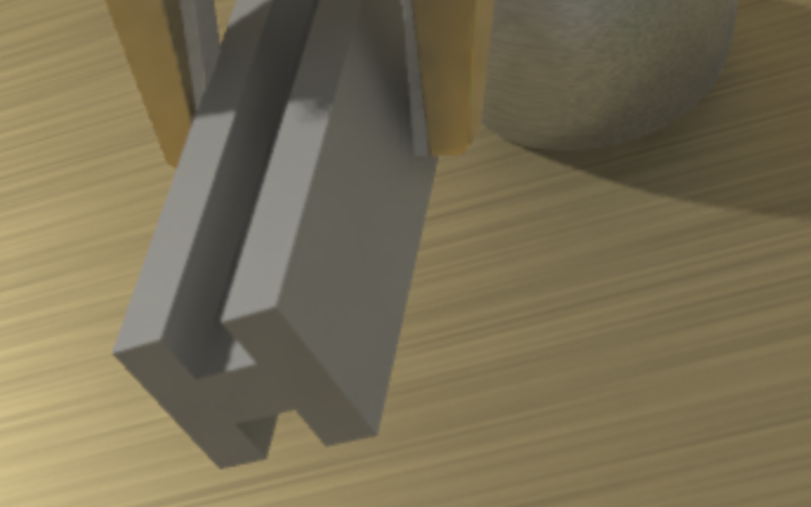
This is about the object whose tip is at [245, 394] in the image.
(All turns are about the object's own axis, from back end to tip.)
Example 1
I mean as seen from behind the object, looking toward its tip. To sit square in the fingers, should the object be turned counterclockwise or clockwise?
counterclockwise
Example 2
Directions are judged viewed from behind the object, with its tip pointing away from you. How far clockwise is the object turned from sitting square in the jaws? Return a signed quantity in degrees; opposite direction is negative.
18
